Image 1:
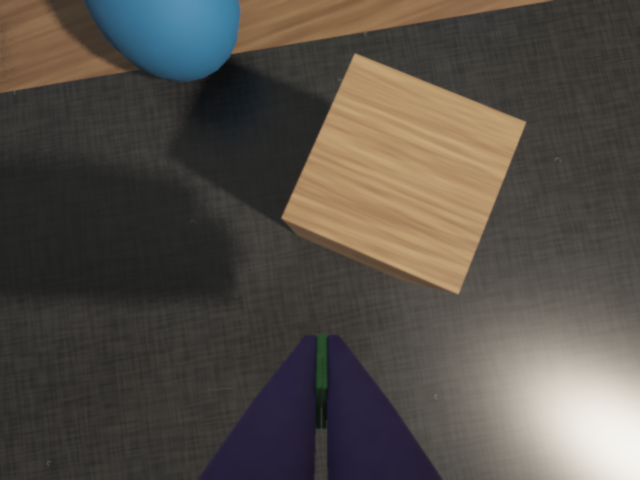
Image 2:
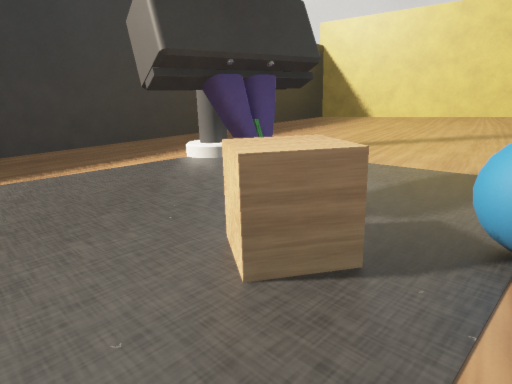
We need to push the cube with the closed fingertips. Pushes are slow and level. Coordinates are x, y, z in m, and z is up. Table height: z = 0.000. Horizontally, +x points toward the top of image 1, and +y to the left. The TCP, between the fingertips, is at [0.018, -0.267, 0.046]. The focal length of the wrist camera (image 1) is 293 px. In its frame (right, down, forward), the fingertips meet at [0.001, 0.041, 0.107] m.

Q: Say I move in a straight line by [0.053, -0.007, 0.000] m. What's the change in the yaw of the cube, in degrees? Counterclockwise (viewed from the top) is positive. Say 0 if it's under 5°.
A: -18
